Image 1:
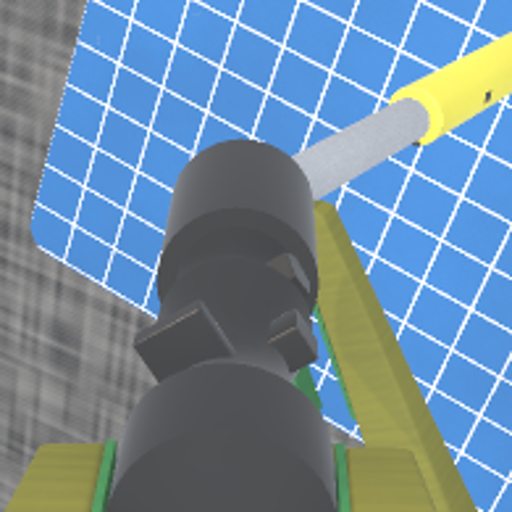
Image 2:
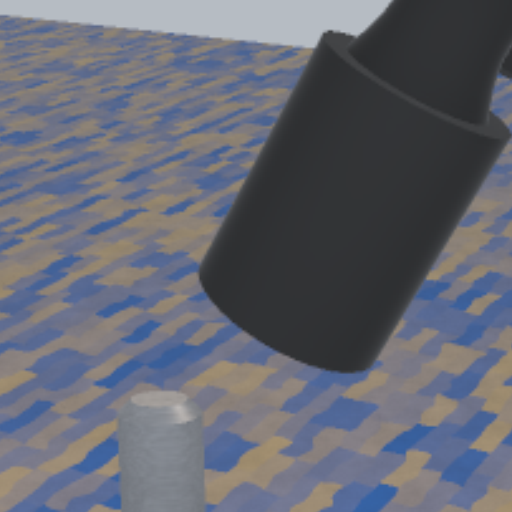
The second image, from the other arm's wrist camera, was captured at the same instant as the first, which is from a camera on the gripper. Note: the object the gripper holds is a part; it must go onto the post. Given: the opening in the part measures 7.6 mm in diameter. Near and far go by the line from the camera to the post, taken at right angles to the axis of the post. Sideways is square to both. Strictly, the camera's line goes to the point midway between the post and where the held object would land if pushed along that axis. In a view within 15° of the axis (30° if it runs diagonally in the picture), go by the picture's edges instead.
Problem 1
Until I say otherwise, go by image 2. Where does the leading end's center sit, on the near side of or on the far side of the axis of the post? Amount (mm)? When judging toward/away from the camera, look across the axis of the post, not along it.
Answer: 4.2 mm to the far side

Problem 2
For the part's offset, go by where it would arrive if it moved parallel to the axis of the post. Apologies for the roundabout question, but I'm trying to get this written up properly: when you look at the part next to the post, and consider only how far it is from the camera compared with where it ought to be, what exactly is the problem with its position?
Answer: It's too far from the camera

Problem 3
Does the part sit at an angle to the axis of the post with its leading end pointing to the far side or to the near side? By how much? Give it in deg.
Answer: 11.6 degrees to the far side

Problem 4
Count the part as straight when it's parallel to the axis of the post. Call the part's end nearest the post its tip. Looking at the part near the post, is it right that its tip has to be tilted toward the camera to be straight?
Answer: Yes

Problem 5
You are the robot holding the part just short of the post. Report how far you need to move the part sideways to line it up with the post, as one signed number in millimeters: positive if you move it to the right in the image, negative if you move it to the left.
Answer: -11.1 mm

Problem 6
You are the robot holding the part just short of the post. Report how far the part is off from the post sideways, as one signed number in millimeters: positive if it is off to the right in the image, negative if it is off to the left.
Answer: +11.1 mm
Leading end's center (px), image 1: (242, 206)
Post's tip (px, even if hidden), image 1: (205, 234)
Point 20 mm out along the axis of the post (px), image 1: (115, 284)
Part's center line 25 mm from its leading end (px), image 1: (237, 291)
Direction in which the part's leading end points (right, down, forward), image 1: [0.03, -0.31, 0.95]
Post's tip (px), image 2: (159, 398)
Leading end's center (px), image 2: (285, 315)
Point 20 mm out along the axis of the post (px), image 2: (150, 165)
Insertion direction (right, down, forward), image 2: [0.03, 0.98, 0.22]
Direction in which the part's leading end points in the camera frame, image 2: [-0.44, 0.82, 0.37]
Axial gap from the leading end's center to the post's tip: 6.0 mm
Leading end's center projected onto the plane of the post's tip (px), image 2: (287, 381)
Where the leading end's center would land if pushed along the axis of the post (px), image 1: (267, 192)

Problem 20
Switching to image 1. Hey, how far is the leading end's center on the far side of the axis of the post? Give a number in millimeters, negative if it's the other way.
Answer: -11.9

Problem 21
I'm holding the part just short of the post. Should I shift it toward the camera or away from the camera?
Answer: I should shift it away from the camera.
